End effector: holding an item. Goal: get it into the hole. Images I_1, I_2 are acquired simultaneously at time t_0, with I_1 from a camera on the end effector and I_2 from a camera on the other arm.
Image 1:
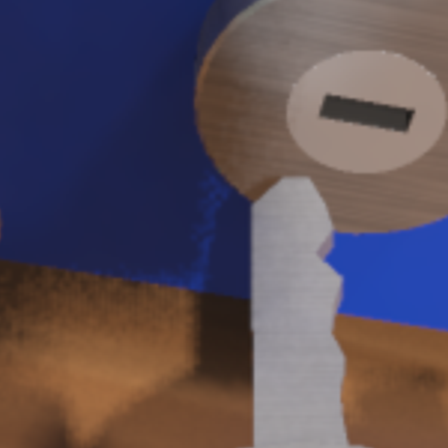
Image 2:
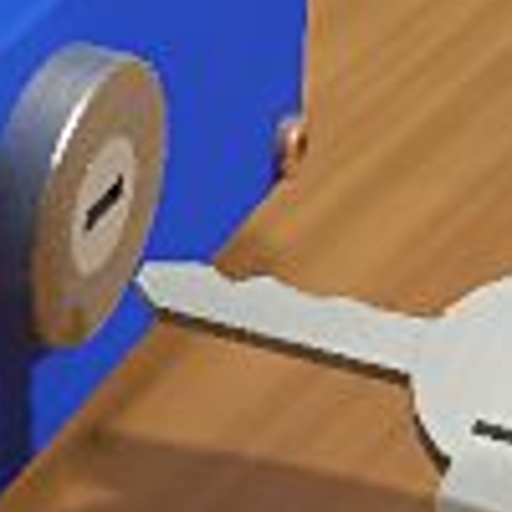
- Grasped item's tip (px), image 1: (295, 187)
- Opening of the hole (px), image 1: (366, 113)
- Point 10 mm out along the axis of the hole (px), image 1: (368, 199)
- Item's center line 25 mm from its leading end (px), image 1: (301, 429)
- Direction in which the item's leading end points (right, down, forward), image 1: [-0.02, -0.78, 0.62]
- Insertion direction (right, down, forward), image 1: [0.00, -0.78, 0.63]
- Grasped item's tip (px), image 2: (140, 279)
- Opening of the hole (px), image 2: (103, 204)
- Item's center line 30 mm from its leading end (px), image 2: (451, 361)
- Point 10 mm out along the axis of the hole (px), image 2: (202, 231)
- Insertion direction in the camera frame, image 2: [-0.93, -0.20, 0.31]
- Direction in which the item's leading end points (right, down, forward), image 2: [-0.94, -0.19, 0.29]
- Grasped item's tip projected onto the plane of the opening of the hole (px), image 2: (77, 261)
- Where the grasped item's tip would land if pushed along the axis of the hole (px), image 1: (296, 132)
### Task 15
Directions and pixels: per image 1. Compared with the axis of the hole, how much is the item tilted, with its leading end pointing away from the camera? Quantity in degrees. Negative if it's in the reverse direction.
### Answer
0
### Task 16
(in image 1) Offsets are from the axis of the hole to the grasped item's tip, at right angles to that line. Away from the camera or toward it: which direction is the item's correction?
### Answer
Toward the camera.
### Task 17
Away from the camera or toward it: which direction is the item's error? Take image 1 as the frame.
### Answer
Away from the camera.
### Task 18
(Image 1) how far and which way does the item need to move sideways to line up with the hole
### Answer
5.7 mm right
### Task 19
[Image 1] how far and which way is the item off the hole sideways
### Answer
5.7 mm left
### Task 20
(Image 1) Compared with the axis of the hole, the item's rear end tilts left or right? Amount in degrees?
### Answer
Right, 1°
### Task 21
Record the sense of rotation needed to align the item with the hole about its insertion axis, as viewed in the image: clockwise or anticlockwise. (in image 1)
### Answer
clockwise
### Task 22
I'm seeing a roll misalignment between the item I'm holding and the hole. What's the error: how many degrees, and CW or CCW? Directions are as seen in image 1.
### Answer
13° CCW
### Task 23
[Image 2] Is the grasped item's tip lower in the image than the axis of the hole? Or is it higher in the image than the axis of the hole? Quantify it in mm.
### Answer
Lower, 5.6 mm
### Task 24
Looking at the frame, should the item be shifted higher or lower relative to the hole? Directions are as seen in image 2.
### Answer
Higher
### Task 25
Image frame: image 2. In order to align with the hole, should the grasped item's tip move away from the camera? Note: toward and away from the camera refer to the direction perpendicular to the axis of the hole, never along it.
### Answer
Yes
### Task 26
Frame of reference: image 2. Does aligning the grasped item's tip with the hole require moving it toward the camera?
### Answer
No
